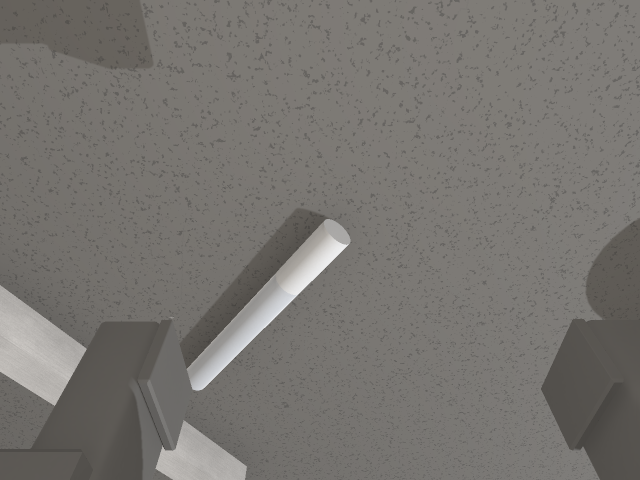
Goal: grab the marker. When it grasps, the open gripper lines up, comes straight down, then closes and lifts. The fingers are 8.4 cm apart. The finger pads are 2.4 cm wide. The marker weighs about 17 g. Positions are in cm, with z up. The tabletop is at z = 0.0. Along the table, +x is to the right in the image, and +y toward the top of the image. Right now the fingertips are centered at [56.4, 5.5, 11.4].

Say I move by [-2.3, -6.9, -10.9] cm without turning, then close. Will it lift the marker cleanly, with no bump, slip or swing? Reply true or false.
true
